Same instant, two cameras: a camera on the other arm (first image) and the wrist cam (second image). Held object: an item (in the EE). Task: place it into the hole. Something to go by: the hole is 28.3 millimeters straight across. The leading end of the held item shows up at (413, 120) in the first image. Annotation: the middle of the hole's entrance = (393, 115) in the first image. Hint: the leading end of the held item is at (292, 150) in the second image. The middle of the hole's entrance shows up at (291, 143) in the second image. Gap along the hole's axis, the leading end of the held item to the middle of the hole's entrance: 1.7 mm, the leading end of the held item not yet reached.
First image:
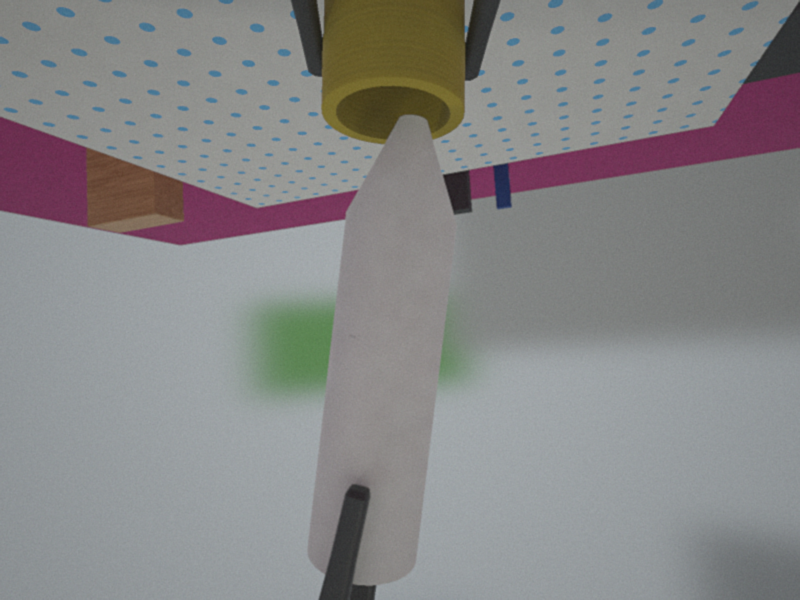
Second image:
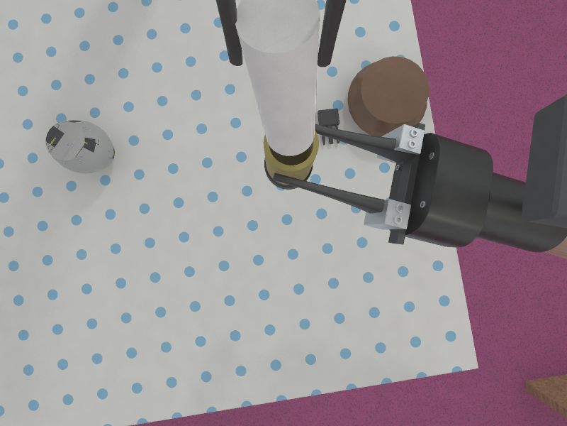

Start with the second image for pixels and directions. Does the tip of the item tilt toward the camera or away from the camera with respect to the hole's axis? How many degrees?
6° toward
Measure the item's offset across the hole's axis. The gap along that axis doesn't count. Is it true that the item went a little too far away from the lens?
No
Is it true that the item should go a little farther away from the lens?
Yes
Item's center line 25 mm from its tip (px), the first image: (401, 221)
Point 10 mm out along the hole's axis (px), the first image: (392, 155)
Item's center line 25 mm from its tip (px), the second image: (290, 132)
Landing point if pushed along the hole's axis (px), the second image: (292, 151)
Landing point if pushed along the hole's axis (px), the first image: (413, 113)
